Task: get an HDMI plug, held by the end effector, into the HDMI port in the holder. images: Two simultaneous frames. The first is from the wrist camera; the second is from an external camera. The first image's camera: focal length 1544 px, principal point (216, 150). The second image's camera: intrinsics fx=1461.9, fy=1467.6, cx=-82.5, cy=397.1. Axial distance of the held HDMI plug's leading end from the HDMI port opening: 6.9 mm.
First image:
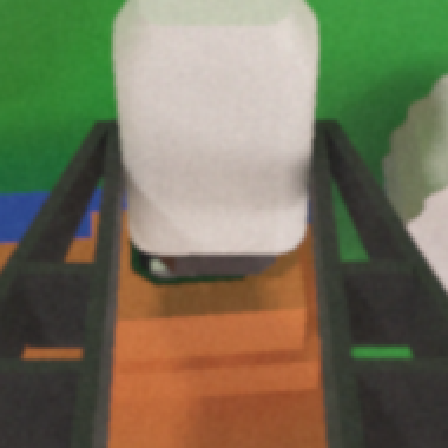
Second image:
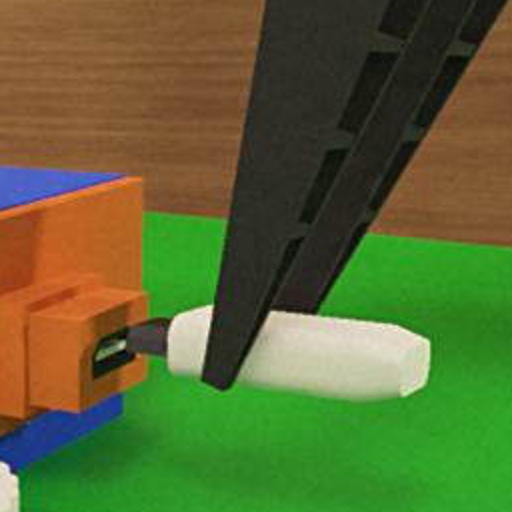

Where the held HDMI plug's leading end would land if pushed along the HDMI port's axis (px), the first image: (217, 289)
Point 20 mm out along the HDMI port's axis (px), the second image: (218, 365)

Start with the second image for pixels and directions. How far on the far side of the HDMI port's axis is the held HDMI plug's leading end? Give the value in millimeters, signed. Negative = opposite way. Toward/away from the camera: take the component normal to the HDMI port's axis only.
-3.5

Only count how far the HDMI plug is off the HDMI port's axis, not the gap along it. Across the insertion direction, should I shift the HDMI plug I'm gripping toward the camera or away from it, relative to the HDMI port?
I should shift it away from the camera.
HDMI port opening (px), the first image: (196, 259)
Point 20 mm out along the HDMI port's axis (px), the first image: (194, 165)
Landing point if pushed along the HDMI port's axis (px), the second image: (108, 328)
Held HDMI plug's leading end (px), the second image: (144, 332)
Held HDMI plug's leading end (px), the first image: (217, 260)

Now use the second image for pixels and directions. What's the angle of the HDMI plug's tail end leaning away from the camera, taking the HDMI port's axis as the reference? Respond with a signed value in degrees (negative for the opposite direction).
0

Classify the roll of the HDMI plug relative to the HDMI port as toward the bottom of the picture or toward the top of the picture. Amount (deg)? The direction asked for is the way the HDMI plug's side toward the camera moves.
Up, 4°
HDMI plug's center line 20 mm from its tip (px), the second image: (252, 346)
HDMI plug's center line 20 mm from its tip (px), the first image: (216, 162)

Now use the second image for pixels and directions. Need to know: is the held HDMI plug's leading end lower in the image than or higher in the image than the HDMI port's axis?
Higher
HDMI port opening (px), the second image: (114, 351)
